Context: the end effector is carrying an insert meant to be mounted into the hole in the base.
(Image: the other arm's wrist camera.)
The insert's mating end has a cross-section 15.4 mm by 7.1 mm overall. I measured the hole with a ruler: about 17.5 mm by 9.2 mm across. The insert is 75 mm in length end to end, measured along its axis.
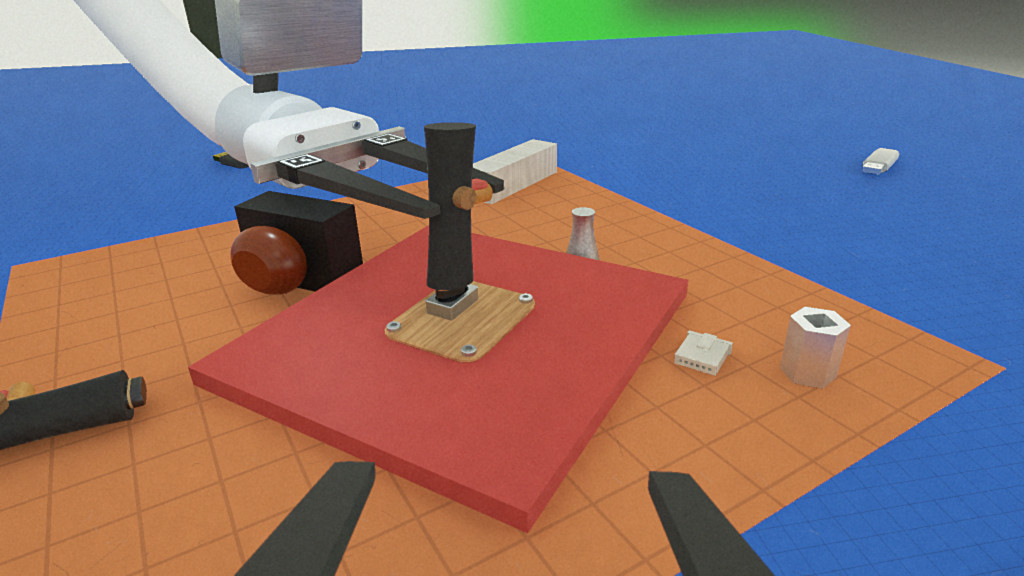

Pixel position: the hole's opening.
(452, 292)
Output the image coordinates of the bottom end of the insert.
(450, 293)
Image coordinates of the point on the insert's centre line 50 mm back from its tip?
(450, 185)
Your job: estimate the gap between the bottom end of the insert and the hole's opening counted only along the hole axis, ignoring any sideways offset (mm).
1.0 mm
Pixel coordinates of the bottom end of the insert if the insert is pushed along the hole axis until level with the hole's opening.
(450, 295)
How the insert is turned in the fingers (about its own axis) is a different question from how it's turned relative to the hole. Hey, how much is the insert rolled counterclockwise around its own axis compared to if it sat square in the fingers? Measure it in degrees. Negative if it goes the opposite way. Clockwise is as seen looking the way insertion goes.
0
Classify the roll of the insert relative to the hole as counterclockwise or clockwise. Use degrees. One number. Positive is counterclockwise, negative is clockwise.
-15
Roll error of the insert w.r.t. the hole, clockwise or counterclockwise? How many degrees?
clockwise, 15°
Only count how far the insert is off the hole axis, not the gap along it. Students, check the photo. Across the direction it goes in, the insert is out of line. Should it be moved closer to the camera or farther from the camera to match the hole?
Farther
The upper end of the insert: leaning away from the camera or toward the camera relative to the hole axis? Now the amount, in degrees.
away, 5°
